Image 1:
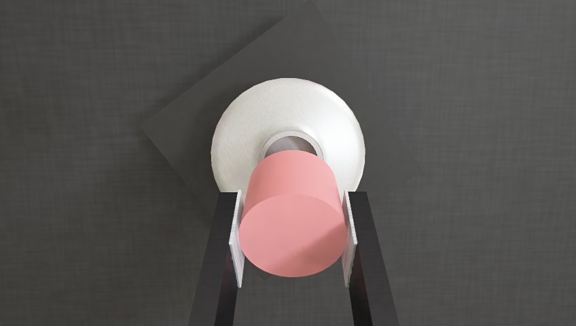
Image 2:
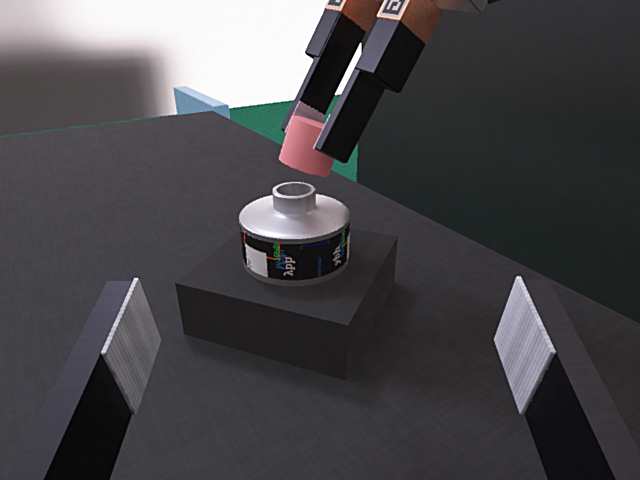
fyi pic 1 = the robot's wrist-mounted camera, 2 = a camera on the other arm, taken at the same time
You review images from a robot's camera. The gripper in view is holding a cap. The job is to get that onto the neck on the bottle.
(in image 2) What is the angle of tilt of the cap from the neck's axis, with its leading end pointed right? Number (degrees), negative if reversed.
-19
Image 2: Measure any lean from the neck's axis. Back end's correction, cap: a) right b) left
b
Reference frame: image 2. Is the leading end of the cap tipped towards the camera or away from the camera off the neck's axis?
Towards
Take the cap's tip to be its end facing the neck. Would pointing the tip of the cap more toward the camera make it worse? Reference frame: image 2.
Yes
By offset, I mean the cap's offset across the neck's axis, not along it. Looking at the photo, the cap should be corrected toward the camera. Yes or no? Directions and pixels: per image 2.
Yes
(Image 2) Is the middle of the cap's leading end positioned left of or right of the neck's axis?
Right
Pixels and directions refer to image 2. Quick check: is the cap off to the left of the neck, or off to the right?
It's off to the right.
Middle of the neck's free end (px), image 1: (291, 163)
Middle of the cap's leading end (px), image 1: (292, 188)
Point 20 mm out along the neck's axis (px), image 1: (295, 173)
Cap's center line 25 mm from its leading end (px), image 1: (292, 238)
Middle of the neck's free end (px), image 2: (294, 189)
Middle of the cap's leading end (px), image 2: (304, 166)
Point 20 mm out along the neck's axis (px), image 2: (292, 155)
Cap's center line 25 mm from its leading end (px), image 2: (317, 124)
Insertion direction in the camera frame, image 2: [0.00, 0.89, 0.46]
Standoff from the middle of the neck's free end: 12 mm
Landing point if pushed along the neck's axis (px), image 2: (304, 187)
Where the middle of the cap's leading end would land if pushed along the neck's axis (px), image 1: (290, 181)
